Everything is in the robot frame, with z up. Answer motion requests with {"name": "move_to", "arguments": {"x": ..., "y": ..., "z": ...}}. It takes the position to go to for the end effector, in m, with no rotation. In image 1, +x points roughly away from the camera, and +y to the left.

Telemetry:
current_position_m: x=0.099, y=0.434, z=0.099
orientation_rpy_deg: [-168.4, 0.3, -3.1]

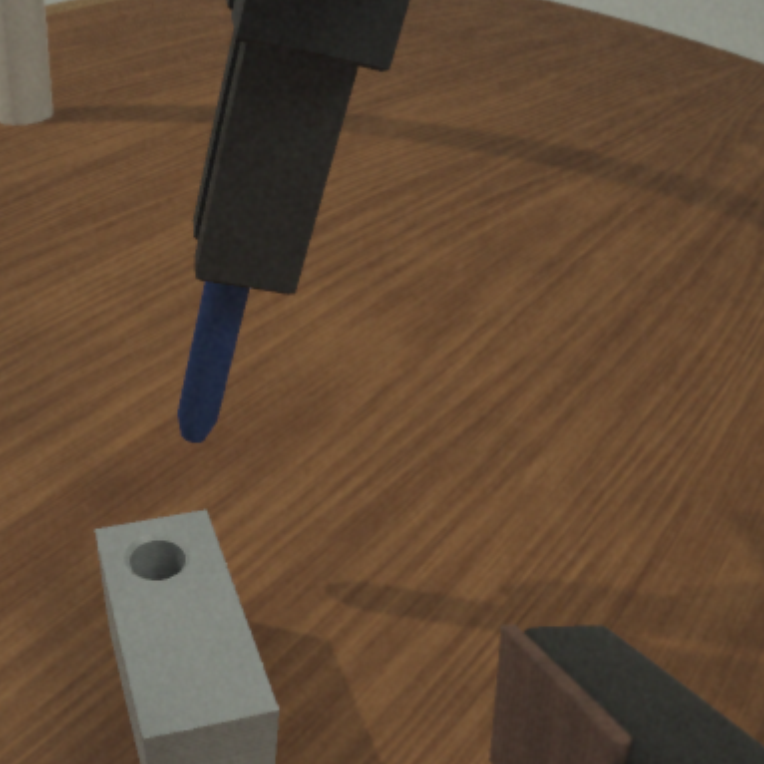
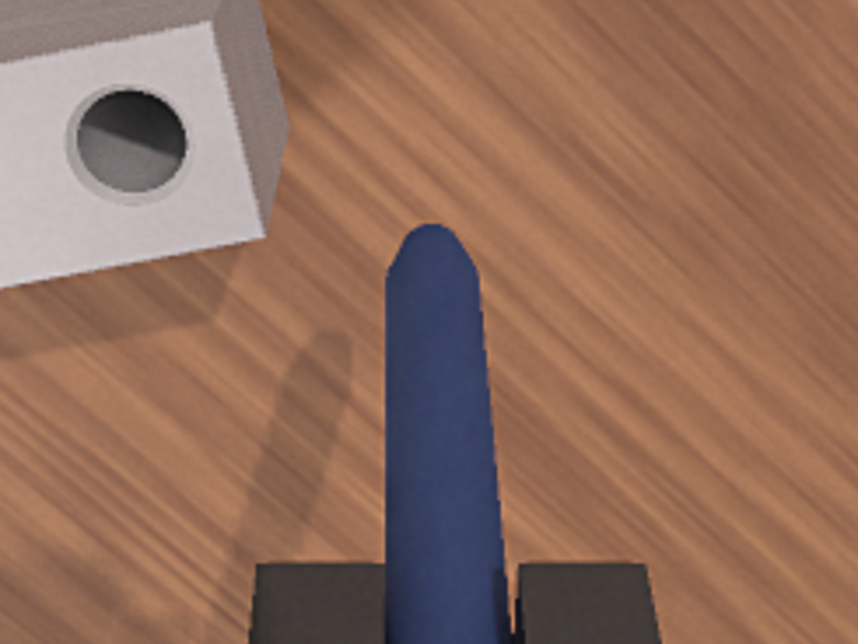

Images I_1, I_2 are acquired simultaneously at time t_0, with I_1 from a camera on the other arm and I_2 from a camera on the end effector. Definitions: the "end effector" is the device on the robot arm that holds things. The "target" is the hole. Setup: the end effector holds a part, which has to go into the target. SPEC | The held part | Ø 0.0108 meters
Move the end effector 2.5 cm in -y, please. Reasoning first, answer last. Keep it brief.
Now at x=0.099, y=0.434, z=0.099
Move by x=0.000, y=-0.025, z=0.000
x: 0.099 + 0.000 = 0.099
y: 0.434 - 0.025 = 0.409
z: 0.099 + 0.000 = 0.099
Answer: {"name": "move_to", "arguments": {"x": 0.099, "y": 0.409, "z": 0.099}}
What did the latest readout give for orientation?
[-168.4, 0.3, -3.1]
